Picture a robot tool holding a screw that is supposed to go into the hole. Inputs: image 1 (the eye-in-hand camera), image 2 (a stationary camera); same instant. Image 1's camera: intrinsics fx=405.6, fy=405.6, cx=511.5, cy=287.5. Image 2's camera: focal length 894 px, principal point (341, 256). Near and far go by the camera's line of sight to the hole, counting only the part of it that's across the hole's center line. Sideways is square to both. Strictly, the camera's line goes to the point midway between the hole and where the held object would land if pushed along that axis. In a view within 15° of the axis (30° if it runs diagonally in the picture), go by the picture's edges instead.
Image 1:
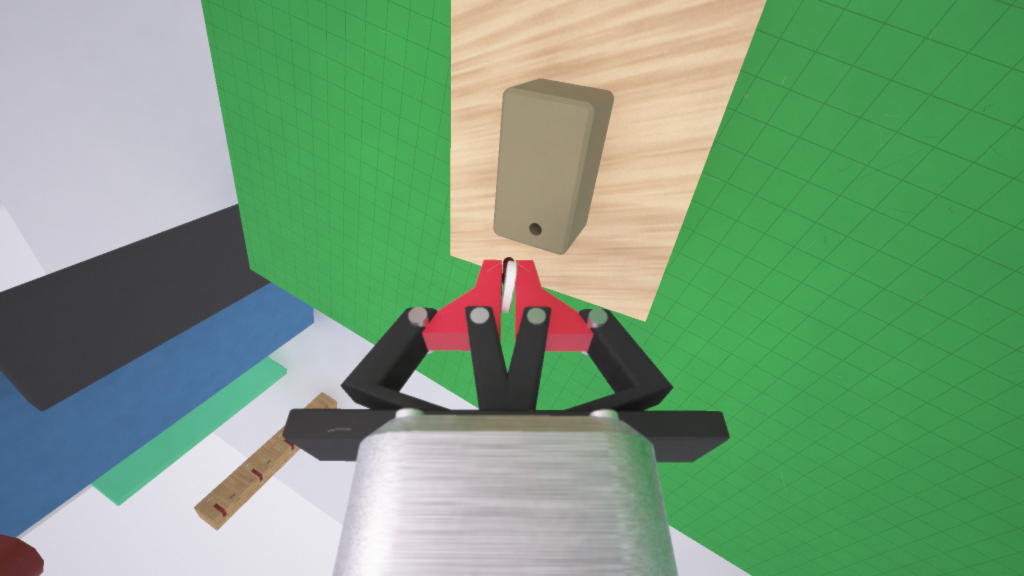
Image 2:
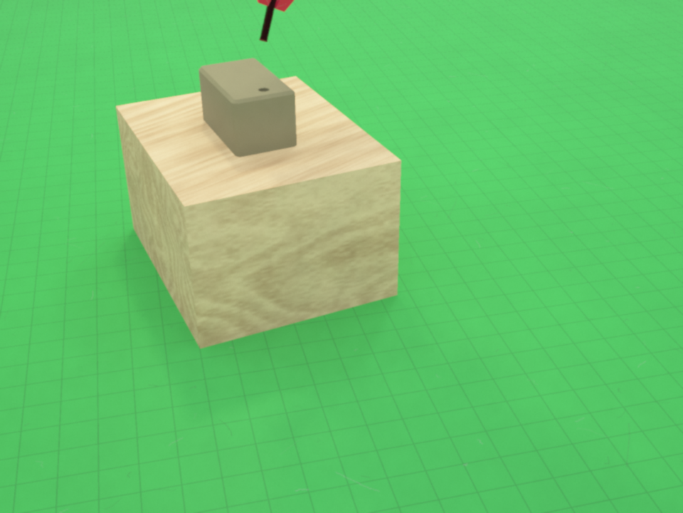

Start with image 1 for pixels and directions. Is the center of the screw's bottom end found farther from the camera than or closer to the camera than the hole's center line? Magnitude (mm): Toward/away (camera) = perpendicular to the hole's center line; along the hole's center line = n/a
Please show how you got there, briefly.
Image 1: tip at (508, 262), hole at (535, 229)
Image 2: tip at (263, 41), hole at (263, 89)
Let g be the gap along the axis, d the offset away from image 1's camera, and s the offset to the right in image 1
s ≈ 1.2 mm
In image 1 it looks 13.7 mm out along the axis: 0.54 g + 0.84 d - 0.01 s = 13.7
In image 2 it looks 21.2 mm out along the axis: 0.94 g - 0.34 d - 0.07 s = 21.2
Solving: g = 23.2 mm, d = 1.4 mm
Answer: farther, 1.4 mm
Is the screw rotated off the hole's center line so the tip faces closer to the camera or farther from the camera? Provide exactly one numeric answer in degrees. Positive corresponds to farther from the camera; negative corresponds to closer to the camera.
26
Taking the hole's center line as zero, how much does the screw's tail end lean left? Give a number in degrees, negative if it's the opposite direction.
-11
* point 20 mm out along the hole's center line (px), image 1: (512, 253)
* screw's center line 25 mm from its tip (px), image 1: (508, 288)
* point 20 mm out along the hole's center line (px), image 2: (261, 47)
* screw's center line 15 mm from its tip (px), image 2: (270, 7)
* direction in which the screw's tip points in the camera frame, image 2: [-0.23, 0.97, 0.10]
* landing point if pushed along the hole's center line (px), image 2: (265, 90)
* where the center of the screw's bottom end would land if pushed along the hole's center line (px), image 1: (535, 234)
